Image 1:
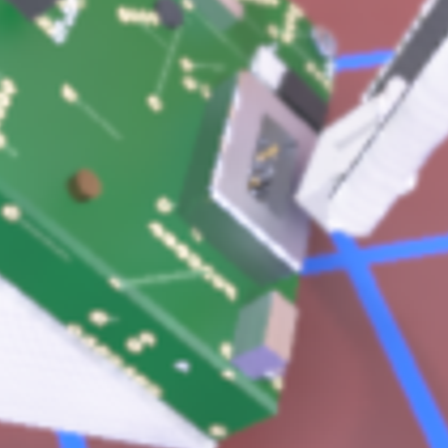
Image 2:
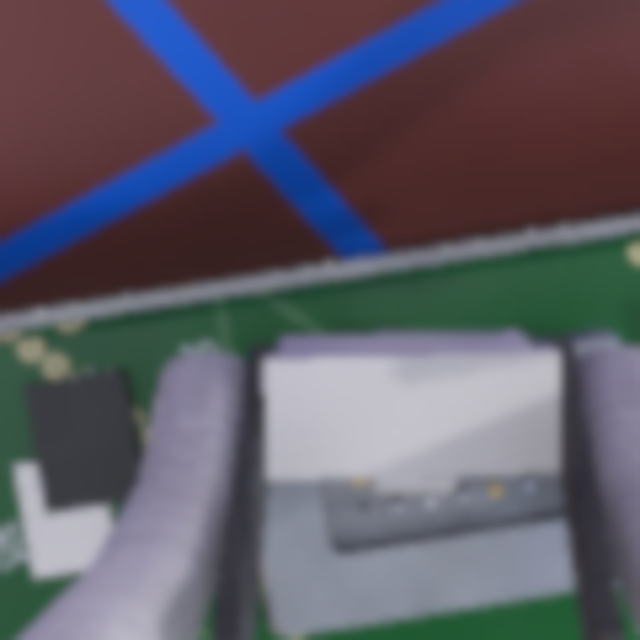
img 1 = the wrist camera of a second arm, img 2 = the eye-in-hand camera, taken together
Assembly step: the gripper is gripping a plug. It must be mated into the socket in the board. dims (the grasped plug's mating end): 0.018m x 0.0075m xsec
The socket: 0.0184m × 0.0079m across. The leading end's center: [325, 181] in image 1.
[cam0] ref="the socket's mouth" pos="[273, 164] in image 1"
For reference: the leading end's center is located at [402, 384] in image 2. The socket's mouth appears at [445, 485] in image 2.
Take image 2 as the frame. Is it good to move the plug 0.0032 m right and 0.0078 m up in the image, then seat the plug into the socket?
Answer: Not yet. That move goes the wrong way. Tilt the plug's tail end 2 degrees left and 4 degrees up in the image, pivoting on its leading end. Roll it 8 degrees counterclockwise, as seen from its tail end. Shift the plug 0.0032 m right and 0.0078 m down in the image. Then slide it straight in.

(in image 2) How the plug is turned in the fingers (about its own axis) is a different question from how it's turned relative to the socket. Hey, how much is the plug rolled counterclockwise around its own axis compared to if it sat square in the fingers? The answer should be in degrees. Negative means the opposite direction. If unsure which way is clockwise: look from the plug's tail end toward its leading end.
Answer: 0
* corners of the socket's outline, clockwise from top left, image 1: [263, 109], [298, 142], [282, 223], [245, 189]
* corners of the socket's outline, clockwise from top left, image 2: [314, 453], [558, 414], [574, 518], [331, 557]
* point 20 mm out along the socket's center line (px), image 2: [454, 519]
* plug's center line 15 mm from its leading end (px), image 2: [413, 414]
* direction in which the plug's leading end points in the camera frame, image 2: [-0.09, -0.16, 0.98]
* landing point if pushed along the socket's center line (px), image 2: [401, 382]
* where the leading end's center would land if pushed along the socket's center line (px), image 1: [310, 189]

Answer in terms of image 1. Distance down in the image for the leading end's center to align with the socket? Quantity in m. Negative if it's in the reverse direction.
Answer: -0.0061

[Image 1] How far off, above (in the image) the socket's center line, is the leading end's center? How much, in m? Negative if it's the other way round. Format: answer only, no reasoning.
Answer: -0.0061
